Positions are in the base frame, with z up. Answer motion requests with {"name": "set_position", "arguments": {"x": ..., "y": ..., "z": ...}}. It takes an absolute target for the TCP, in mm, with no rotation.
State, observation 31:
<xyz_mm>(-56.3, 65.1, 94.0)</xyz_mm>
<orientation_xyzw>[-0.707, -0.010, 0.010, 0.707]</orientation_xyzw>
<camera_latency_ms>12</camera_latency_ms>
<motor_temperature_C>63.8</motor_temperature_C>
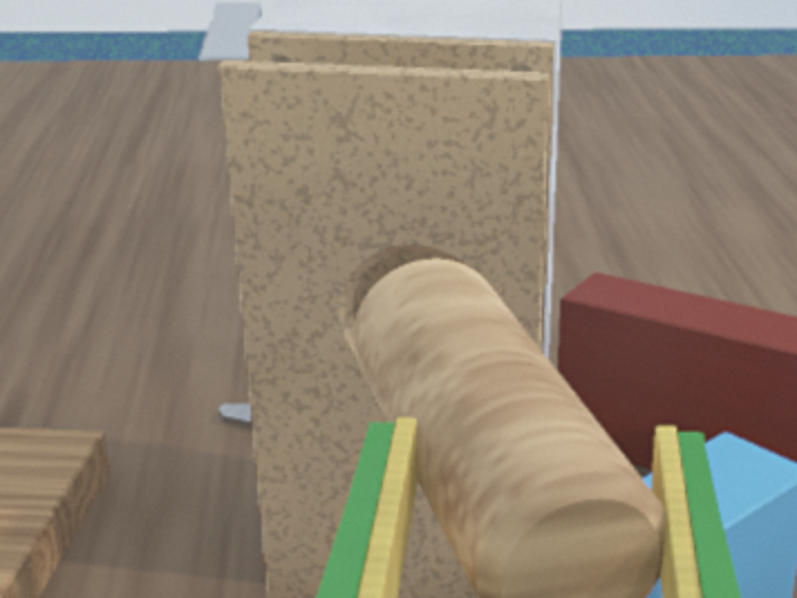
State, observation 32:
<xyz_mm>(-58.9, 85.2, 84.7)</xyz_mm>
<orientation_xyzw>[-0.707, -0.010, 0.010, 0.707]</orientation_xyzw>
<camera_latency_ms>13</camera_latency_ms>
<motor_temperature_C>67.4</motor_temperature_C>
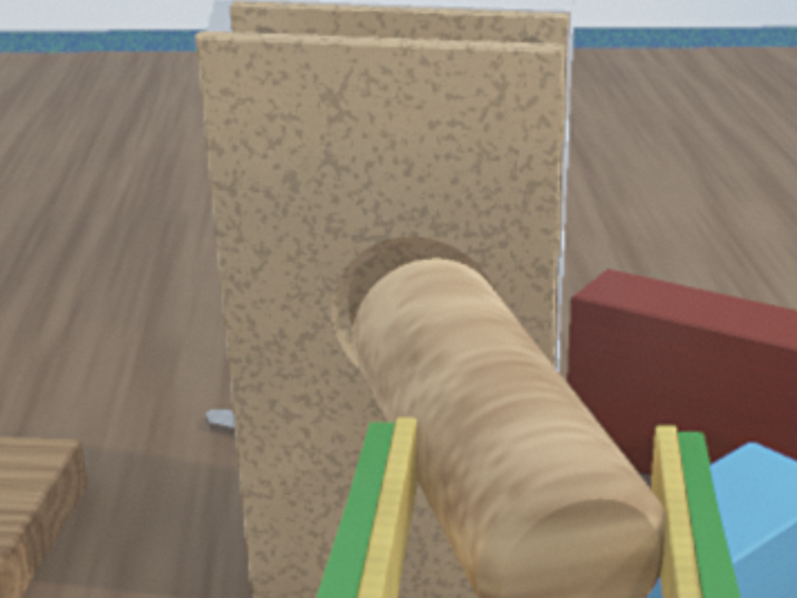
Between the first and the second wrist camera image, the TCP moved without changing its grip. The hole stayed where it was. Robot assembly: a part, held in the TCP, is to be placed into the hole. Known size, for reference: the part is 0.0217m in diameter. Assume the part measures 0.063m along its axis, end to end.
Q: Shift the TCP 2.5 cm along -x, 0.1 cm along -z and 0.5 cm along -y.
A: {"name": "set_position", "arguments": {"x": -83.9, "y": 80.2, "z": 83.7}}
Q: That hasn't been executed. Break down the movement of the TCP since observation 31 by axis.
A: (-2.6, 20.1, -9.3)
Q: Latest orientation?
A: [-0.707, -0.010, 0.010, 0.707]
